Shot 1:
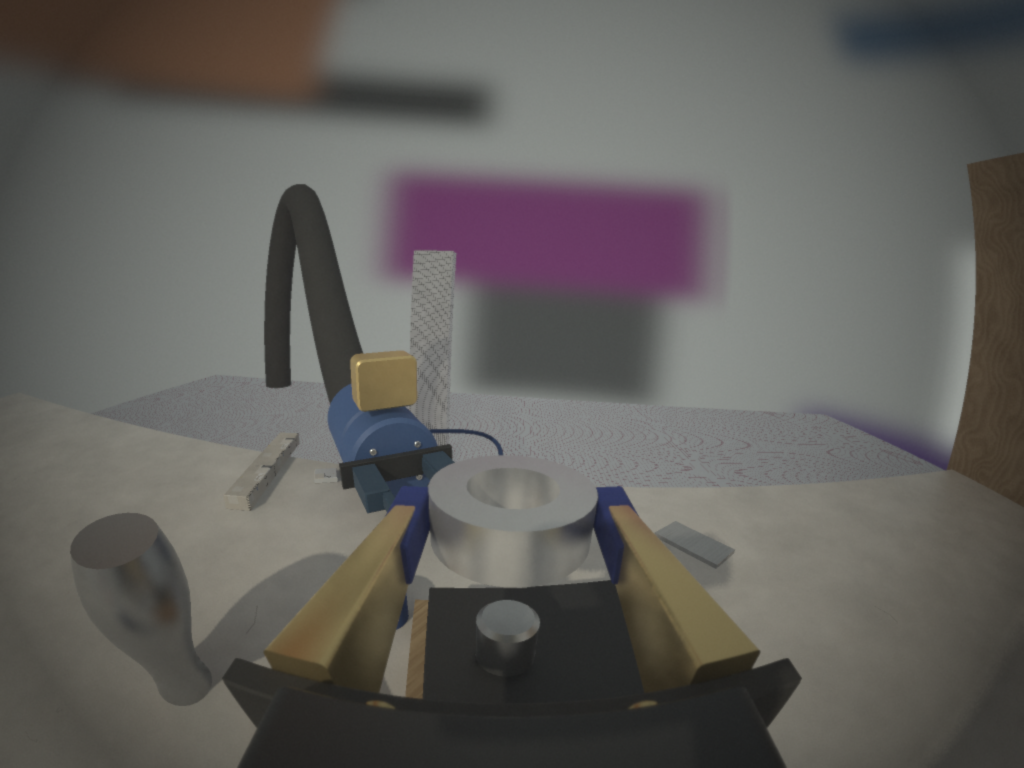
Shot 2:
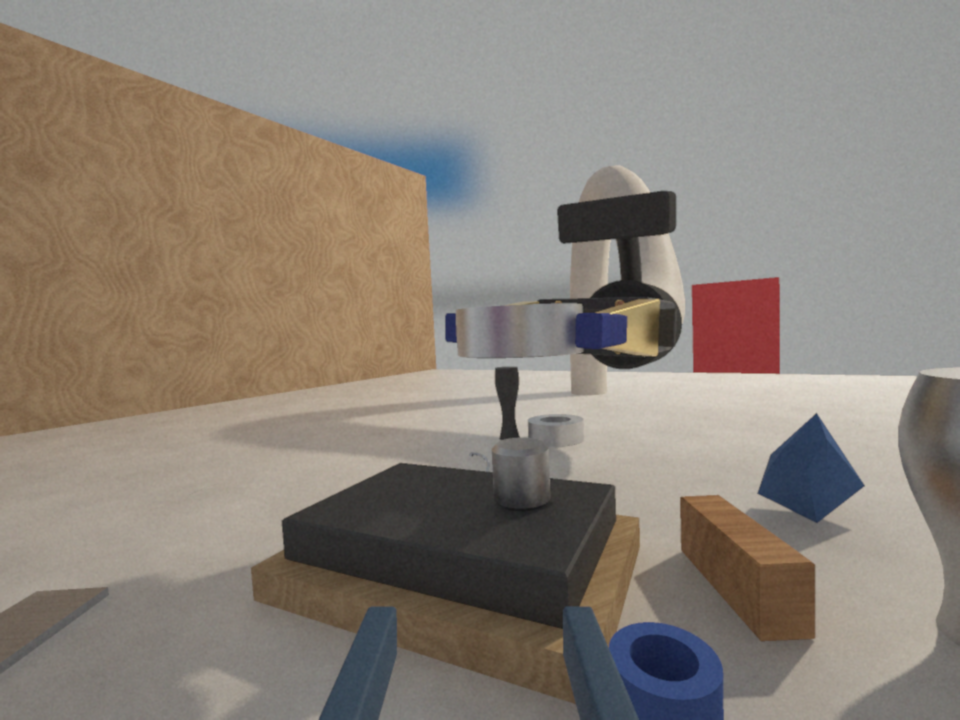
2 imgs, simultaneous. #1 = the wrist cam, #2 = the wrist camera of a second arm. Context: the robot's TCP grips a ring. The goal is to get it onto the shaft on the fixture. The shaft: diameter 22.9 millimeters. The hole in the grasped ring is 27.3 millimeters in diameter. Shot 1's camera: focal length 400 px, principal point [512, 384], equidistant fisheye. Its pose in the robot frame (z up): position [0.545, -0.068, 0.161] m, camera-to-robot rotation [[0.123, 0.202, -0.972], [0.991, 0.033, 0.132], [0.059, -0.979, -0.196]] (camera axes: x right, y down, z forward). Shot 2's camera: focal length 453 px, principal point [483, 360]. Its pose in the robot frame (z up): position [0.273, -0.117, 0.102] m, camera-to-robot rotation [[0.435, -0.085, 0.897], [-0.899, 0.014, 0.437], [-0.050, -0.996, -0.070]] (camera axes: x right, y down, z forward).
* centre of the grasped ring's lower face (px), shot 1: [510, 537]
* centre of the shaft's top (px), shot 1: [508, 616]
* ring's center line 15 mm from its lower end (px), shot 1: [512, 495]
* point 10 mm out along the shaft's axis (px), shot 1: [510, 597]
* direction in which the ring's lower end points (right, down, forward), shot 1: [-0.05, 0.98, 0.20]
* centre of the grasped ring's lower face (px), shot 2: [519, 353]
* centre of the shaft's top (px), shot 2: [519, 443]
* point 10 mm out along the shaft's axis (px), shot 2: [518, 418]
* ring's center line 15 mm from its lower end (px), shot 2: [518, 315]
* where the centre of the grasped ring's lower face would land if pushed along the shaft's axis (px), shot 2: [523, 443]
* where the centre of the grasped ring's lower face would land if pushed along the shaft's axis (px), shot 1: [504, 618]
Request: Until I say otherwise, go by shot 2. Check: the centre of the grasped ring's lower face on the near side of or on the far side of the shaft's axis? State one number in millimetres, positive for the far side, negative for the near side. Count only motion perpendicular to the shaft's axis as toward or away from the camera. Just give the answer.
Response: 0.3
